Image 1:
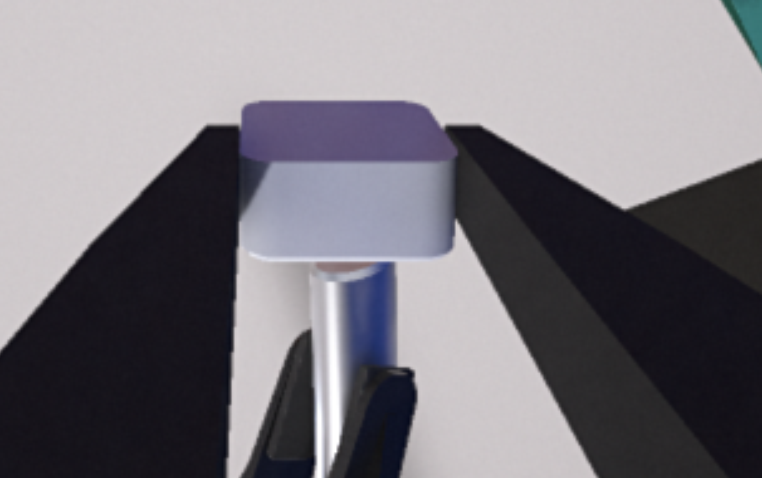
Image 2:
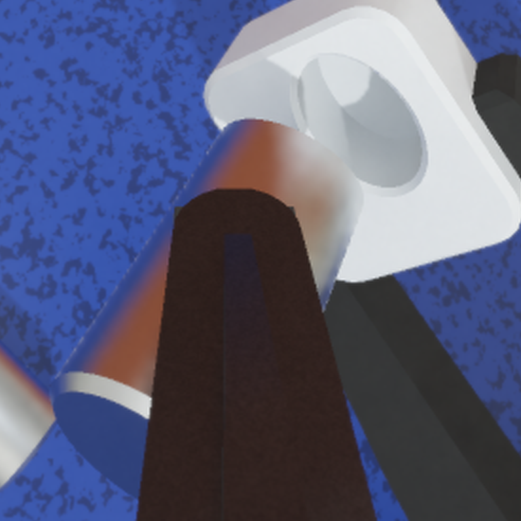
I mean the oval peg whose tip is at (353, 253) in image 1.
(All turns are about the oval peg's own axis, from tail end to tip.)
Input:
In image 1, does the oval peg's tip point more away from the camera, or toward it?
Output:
Toward
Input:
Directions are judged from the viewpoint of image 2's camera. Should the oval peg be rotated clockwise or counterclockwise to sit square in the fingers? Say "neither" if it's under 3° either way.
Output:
Counterclockwise
